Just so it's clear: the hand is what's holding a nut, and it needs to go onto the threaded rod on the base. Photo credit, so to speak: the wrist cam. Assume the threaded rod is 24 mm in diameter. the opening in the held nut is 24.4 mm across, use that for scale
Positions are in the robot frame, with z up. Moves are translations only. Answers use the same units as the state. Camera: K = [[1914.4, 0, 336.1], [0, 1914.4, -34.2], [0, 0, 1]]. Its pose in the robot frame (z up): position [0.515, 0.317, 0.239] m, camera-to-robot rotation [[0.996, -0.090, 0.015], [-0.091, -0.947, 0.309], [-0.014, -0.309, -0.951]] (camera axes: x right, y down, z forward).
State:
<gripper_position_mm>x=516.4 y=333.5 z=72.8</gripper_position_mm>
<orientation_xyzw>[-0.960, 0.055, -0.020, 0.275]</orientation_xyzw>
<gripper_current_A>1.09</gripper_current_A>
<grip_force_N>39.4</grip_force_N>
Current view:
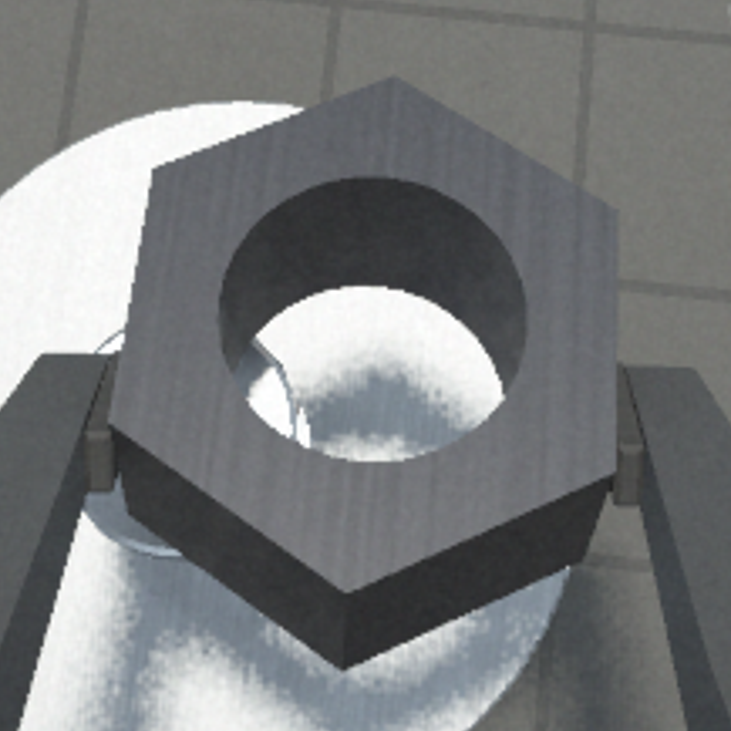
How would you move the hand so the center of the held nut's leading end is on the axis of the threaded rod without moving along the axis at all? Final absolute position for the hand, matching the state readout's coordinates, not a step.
x=498.4 y=335.0 z=72.8
